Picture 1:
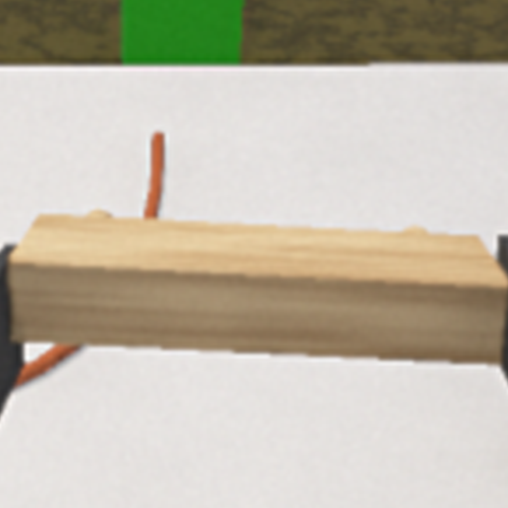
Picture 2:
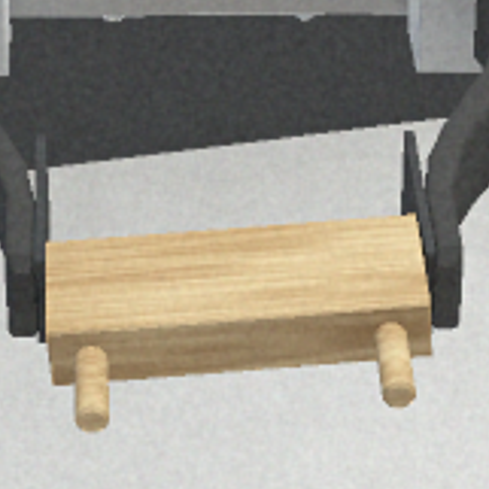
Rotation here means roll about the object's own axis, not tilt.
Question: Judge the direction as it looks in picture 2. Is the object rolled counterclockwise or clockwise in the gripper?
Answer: Counterclockwise
